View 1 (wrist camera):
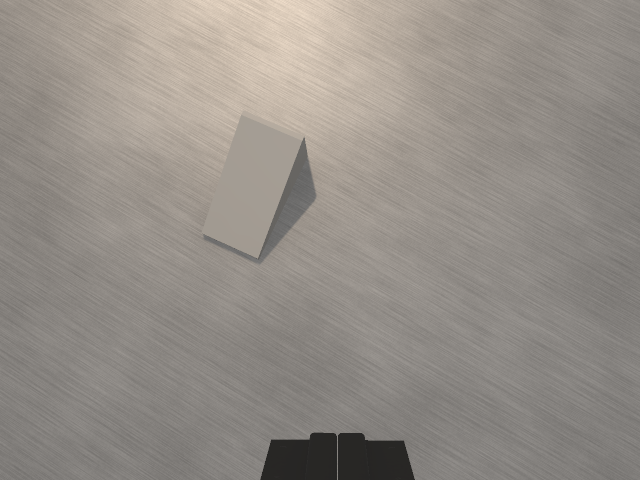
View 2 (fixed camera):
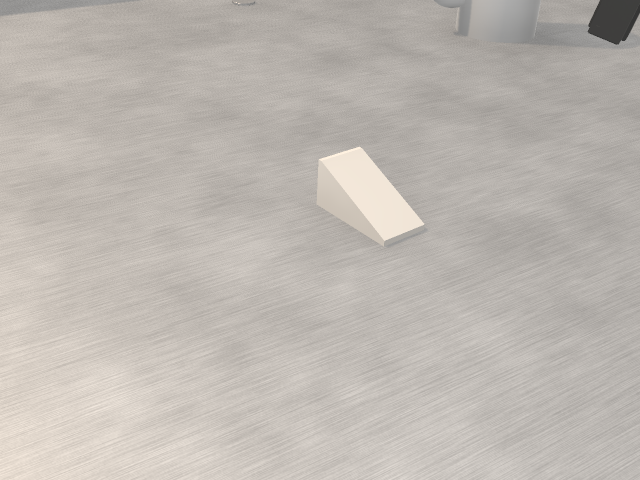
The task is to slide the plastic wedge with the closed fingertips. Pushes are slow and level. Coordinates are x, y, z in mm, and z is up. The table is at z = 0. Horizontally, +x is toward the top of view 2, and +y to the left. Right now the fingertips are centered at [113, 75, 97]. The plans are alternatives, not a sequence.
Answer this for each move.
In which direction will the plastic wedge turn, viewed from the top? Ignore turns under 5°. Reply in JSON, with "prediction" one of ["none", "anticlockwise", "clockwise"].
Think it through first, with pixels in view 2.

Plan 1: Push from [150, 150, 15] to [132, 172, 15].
Center of mass: [361, 196]
Path: [401, 164] to [358, 178]
Looking along the push, its line passes 6 mm right of the center of mass.
Pushing on the right turns it counterclockwise.
Answer: {"prediction": "anticlockwise"}

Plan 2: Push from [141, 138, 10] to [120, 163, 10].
Center of mass: [361, 196]
Path: [426, 182] to [377, 200]
Looking along the push, its line passes 9 mm left of the center of mass.
Pushing on the left turns it clockwise.
Answer: {"prediction": "clockwise"}

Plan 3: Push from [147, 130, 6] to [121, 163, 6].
Center of mass: [361, 196]
Path: [437, 183] to [376, 206]
Looking along the push, its line passes 8 mm left of the center of mass.
Pushing on the left turns it clockwise.
Answer: {"prediction": "clockwise"}

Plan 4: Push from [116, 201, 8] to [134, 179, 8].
Center of mass: [361, 196]
Path: [296, 205] to [343, 189]
Looking along the push, its line passes 12 mm left of the center of mass.
Pushing on the left turns it clockwise.
Answer: {"prediction": "clockwise"}
